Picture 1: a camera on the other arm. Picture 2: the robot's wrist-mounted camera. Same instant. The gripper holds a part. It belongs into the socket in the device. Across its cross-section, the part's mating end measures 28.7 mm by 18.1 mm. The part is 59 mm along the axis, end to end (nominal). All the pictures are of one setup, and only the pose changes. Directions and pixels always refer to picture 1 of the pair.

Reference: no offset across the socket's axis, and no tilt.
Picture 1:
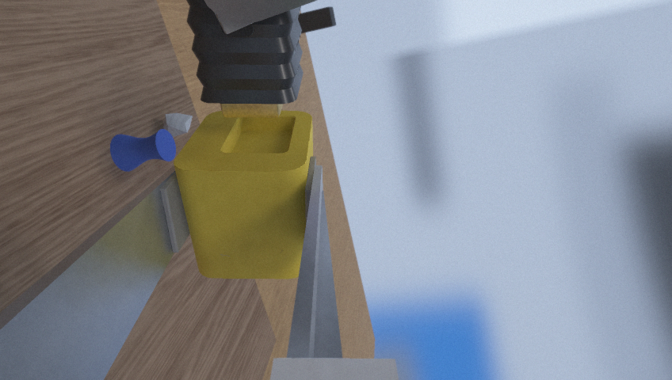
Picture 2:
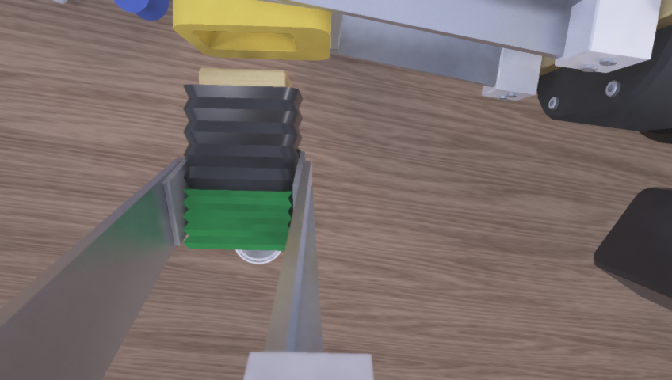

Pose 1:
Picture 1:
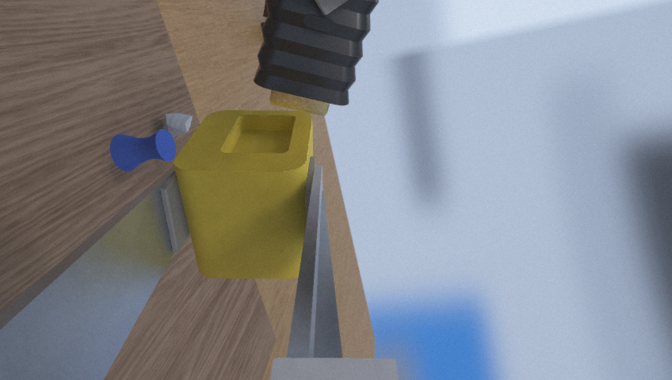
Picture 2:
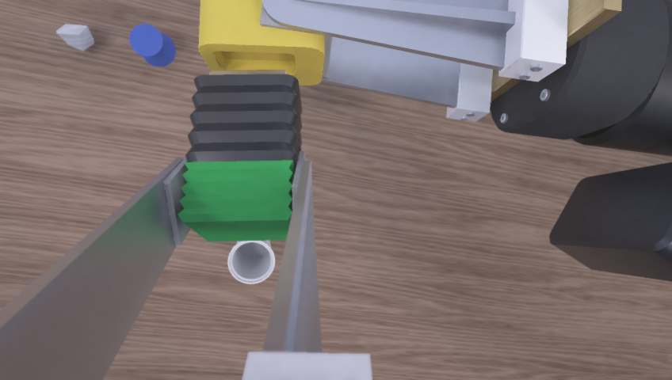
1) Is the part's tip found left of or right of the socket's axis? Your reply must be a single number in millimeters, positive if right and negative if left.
14
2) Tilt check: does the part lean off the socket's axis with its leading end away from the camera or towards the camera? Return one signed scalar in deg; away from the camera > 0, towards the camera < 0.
3
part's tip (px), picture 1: (298, 94)
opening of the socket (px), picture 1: (261, 132)
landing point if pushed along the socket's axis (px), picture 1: (300, 132)
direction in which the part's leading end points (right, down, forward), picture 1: [-0.26, 0.81, 0.52]

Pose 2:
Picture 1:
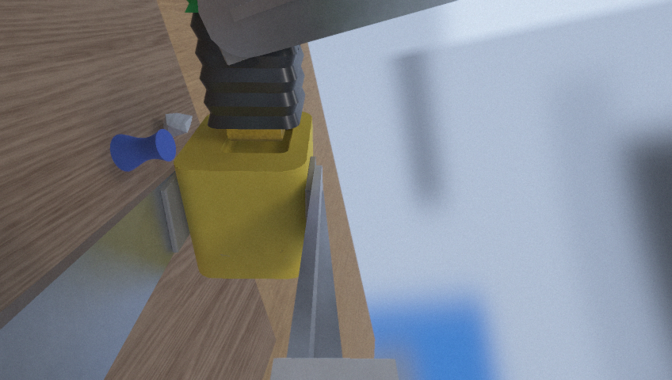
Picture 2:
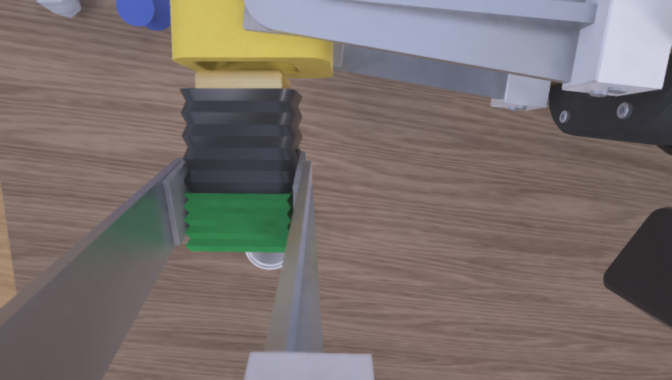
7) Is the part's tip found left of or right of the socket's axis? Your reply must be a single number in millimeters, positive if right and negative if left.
1
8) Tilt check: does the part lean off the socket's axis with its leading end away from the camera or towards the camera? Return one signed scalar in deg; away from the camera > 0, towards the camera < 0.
0
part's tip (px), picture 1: (262, 124)
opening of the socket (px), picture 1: (261, 132)
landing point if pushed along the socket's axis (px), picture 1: (262, 130)
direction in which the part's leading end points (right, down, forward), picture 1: [-0.01, 0.85, 0.53]

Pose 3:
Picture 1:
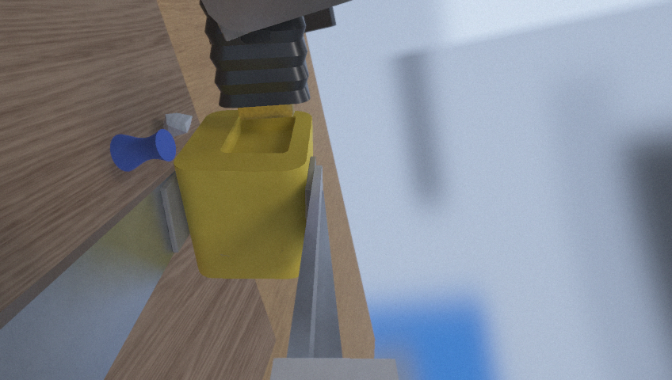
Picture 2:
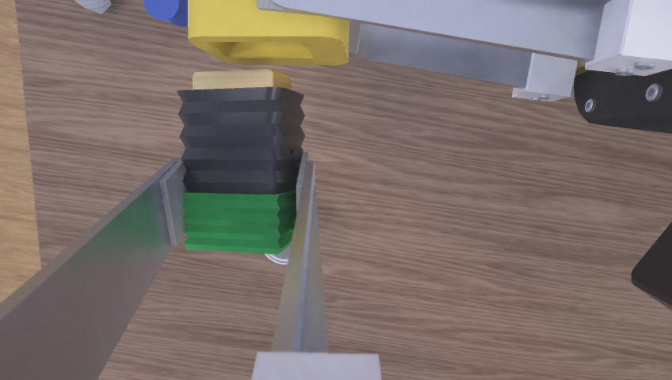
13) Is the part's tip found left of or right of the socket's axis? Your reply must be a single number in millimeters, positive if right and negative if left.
3
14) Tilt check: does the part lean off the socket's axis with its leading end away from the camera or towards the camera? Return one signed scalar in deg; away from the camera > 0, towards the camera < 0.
1
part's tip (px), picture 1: (267, 103)
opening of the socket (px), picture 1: (261, 132)
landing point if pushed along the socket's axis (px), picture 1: (269, 125)
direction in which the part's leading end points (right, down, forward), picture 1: [0.02, 0.83, 0.56]

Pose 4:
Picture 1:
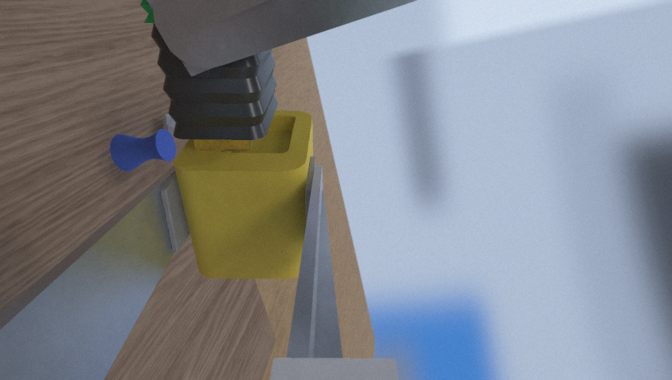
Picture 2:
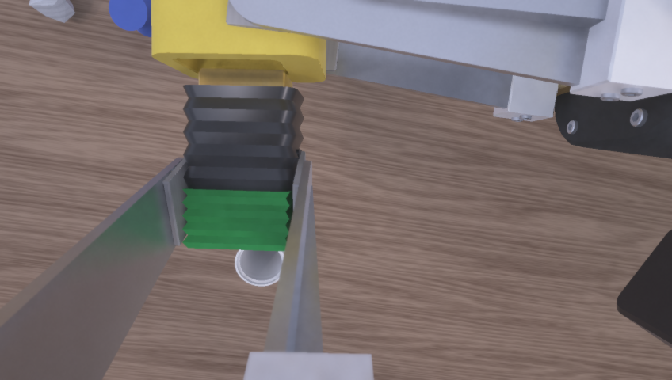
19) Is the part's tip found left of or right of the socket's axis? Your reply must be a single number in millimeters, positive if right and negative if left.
-10
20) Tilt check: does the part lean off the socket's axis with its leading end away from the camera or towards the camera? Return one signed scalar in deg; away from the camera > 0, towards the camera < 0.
0
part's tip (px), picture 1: (232, 133)
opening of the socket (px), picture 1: (261, 132)
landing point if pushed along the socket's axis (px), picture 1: (233, 134)
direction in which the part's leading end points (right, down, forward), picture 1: [-0.01, 0.85, 0.53]
